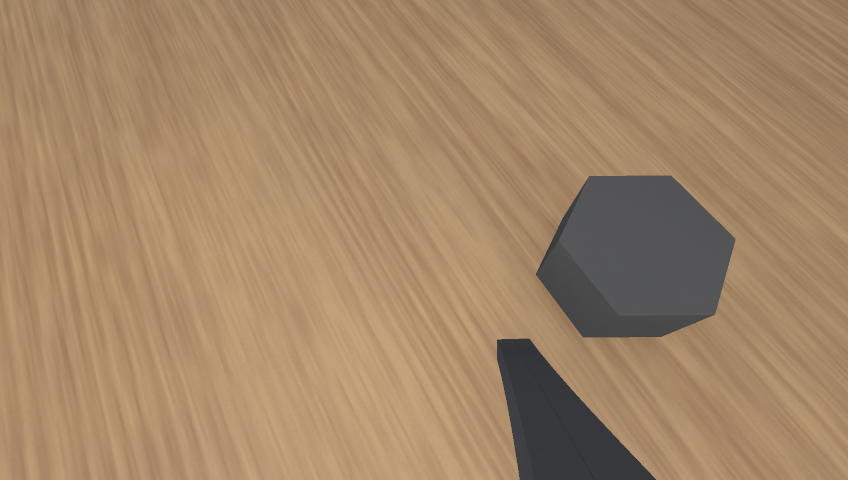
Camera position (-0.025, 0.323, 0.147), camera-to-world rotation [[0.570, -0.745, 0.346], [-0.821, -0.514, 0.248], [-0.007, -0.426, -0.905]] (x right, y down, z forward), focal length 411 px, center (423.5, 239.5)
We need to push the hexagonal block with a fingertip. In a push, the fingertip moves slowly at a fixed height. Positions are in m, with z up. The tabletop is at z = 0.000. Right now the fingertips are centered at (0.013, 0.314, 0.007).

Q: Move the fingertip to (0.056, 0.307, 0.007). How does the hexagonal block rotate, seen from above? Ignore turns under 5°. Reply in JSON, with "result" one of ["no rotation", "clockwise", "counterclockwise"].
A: {"result": "clockwise"}

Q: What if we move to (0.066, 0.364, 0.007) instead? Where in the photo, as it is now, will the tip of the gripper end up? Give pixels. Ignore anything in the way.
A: (470, 167)
